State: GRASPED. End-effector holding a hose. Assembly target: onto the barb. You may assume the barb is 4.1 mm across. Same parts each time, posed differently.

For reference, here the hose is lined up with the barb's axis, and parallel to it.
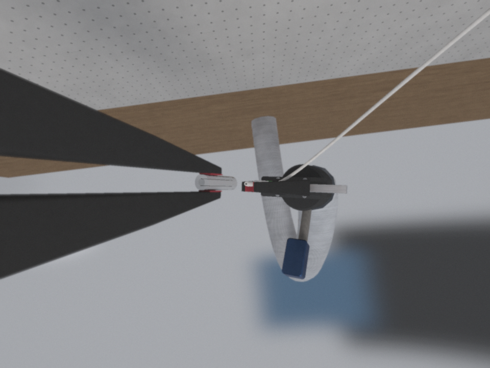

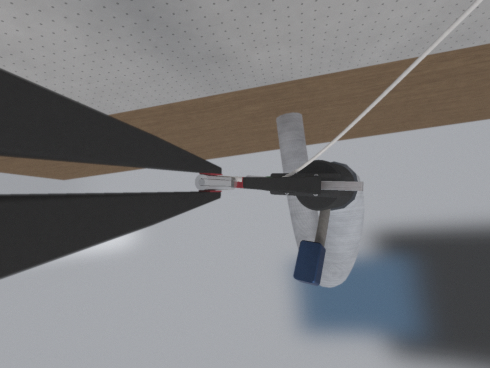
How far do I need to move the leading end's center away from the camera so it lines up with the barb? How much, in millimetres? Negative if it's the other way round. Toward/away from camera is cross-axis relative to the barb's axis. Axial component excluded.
0.0
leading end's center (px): [231, 183]
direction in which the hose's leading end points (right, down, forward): [0.42, 0.01, 0.91]
